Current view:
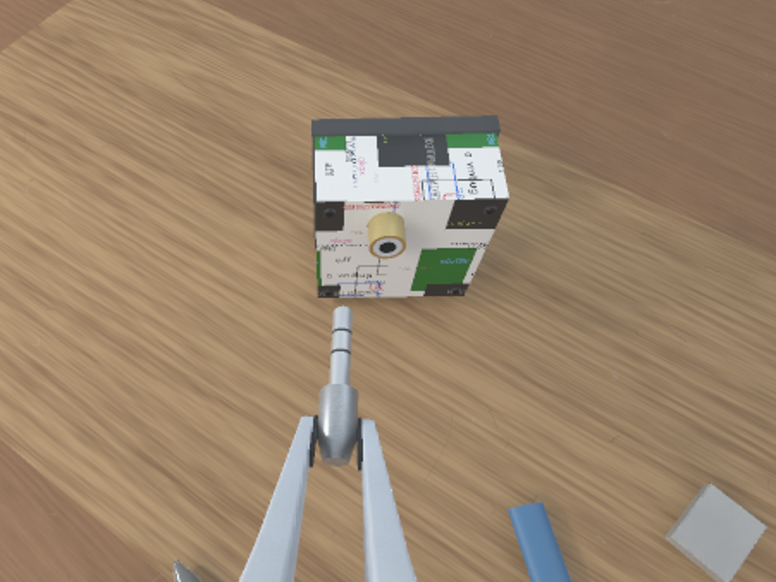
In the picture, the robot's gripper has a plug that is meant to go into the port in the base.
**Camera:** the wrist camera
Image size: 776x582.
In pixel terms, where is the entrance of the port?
x=387, y=247
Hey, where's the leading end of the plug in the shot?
x=343, y=309
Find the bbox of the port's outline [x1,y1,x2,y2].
[378, 242, 396, 253]
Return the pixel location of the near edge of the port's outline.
x=387, y=242
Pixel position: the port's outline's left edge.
x=378, y=248
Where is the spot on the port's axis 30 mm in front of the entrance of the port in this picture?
x=392, y=314
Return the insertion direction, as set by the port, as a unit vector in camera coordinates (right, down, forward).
[0.00, -0.92, 0.40]
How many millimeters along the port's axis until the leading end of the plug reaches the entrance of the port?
40 mm
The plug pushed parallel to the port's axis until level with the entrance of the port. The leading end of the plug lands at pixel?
x=340, y=214
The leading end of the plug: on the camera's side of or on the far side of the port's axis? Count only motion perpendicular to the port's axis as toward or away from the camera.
Camera's side
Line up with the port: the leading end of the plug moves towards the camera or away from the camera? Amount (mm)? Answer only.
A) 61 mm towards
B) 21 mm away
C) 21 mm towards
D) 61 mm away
B
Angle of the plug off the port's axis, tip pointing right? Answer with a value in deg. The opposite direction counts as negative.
4
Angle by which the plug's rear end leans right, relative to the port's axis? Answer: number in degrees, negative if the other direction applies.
-4
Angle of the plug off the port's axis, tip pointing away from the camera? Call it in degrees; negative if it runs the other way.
4
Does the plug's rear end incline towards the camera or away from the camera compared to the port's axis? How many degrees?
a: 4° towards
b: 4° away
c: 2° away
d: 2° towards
a
